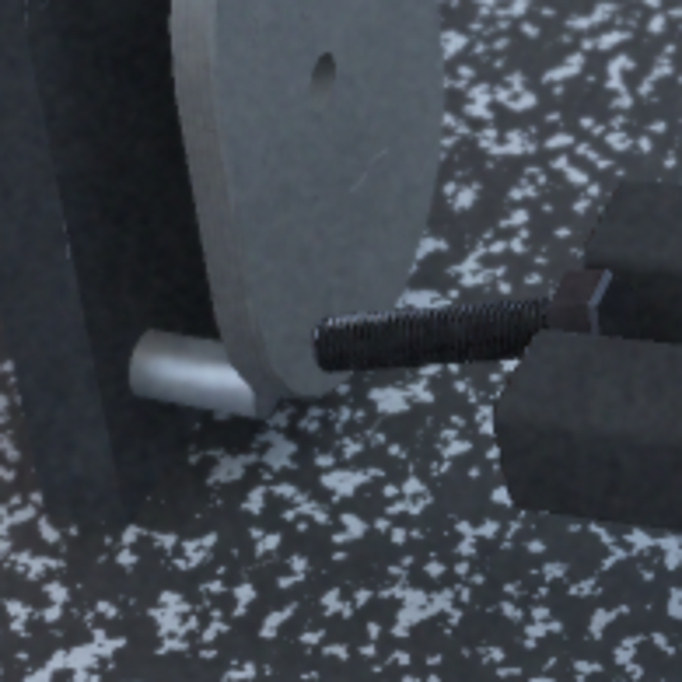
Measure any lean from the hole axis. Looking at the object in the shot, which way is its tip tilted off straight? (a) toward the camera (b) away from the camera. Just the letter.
b
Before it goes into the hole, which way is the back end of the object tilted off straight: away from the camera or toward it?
The back end is tilted 11° toward the camera.
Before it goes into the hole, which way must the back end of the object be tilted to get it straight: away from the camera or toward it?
The back end must be tilted 11° away from the camera.
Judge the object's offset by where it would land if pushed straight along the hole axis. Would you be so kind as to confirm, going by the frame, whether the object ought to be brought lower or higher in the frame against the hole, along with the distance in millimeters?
Higher, 18.0 mm
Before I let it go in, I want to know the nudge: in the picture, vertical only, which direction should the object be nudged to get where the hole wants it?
Up
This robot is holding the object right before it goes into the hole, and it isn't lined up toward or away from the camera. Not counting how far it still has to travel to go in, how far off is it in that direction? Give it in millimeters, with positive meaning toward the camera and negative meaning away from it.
+10.0 mm
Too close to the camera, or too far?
Too close.
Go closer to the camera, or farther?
Farther.
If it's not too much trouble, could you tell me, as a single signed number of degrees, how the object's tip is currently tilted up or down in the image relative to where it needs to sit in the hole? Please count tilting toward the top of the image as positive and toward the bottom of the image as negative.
-12°
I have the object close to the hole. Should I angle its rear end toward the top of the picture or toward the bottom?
Bottom
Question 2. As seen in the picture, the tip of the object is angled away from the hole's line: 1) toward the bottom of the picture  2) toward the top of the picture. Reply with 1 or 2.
1
